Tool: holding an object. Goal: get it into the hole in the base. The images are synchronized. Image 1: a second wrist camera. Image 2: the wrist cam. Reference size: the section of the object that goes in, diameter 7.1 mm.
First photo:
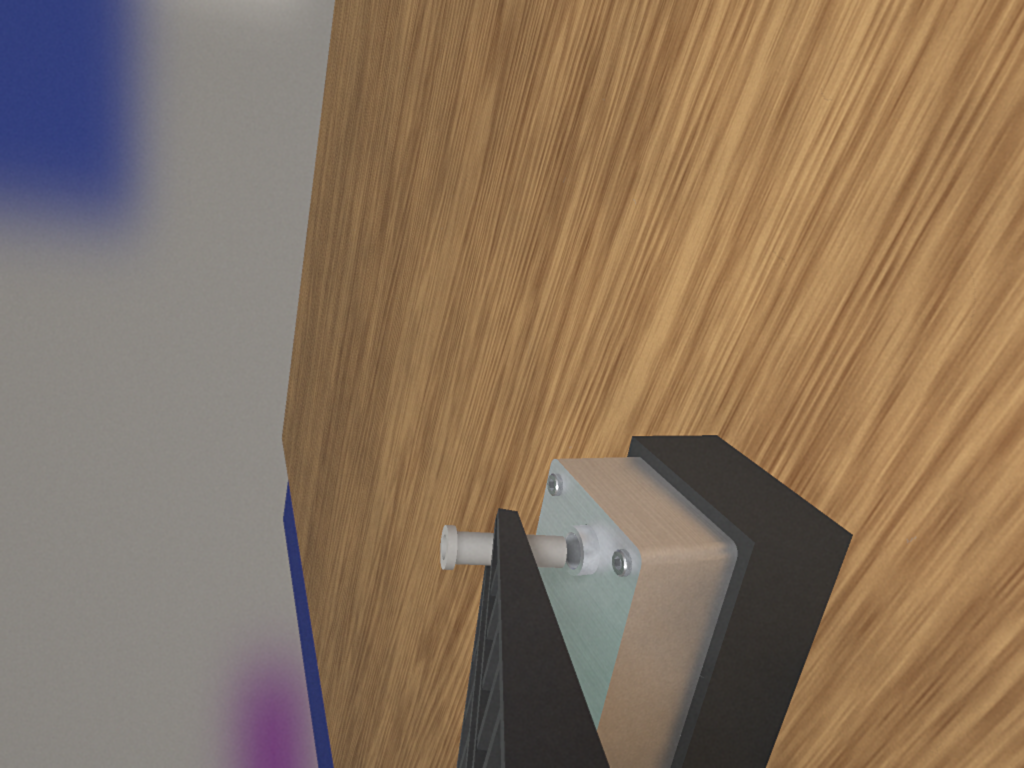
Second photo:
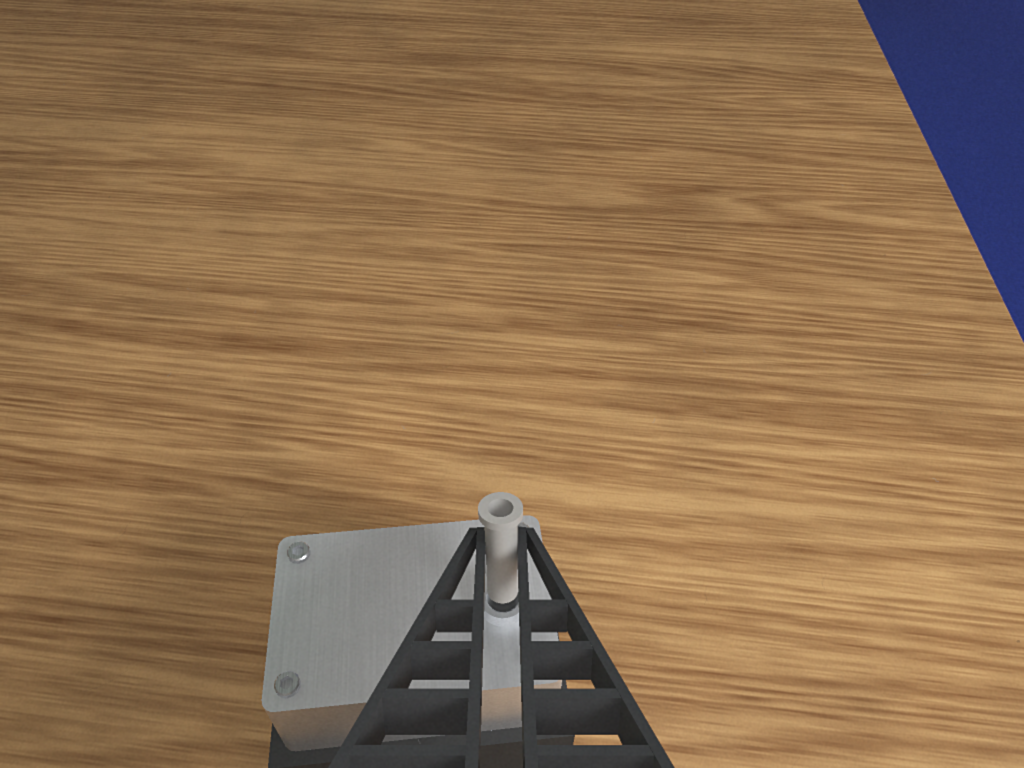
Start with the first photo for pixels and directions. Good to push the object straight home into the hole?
No. Tilt the object's tail end 6.2° toward the bottom of the picture and 8.6° toward the viewer, pivoting on its tip. Then slide it straight in.

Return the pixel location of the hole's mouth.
(571, 550)

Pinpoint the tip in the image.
(561, 551)

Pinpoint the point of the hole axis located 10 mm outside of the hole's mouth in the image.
(532, 553)

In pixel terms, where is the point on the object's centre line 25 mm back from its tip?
(453, 547)

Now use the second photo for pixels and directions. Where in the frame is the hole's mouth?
(502, 596)

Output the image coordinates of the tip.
(502, 590)

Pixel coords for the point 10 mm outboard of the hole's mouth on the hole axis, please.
(502, 574)

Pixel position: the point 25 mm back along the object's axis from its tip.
(500, 514)

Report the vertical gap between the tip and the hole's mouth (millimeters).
2.6 mm

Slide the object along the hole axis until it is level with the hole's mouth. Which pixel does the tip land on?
(502, 596)

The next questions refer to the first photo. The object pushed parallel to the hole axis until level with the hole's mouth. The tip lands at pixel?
(571, 551)
